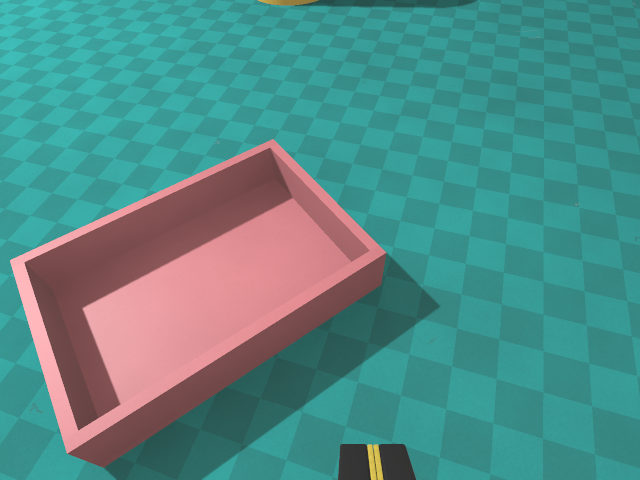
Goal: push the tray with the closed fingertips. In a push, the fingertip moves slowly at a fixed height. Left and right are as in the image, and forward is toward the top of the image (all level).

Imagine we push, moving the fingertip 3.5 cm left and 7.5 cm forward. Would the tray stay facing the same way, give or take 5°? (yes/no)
no

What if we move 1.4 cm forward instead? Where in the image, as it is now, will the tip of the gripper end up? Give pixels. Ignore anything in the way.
(368, 421)

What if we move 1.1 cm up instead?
(375, 470)

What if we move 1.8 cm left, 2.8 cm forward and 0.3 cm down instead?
(306, 378)
